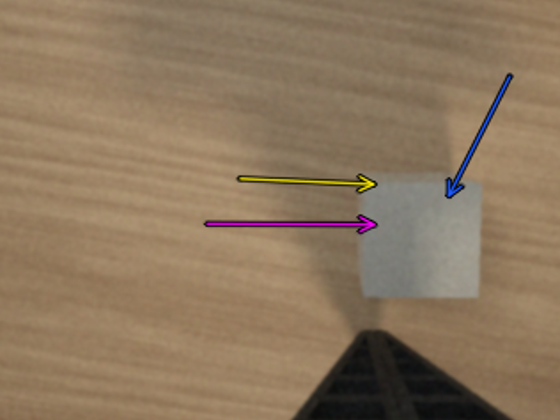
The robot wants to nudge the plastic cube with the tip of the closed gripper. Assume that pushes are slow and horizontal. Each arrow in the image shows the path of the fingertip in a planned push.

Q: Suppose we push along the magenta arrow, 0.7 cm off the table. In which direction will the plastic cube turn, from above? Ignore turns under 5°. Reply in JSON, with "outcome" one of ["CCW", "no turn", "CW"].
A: {"outcome": "no turn"}
